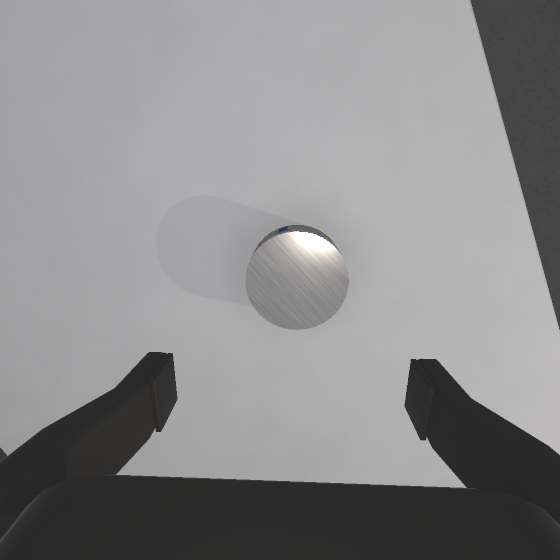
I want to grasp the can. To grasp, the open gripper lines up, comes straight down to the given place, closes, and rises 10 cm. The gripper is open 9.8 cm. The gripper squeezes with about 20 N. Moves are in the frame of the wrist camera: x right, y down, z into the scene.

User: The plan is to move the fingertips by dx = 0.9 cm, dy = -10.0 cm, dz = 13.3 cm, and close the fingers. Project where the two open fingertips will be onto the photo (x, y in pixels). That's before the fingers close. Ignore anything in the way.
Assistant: (236, 208) and (357, 209)

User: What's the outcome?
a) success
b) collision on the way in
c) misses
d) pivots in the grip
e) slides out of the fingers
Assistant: c
